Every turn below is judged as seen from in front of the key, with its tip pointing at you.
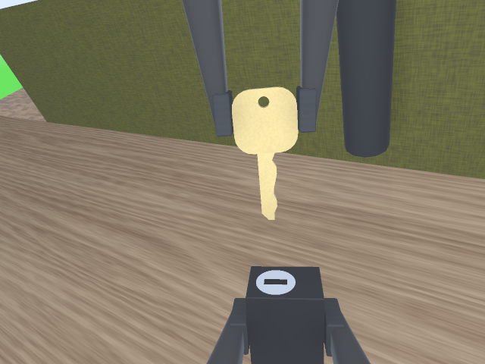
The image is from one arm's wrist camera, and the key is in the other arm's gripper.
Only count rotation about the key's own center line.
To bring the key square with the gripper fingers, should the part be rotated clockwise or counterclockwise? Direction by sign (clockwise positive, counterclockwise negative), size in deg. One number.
0.0

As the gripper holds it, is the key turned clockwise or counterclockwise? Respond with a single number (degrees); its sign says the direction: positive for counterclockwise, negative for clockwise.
0.0
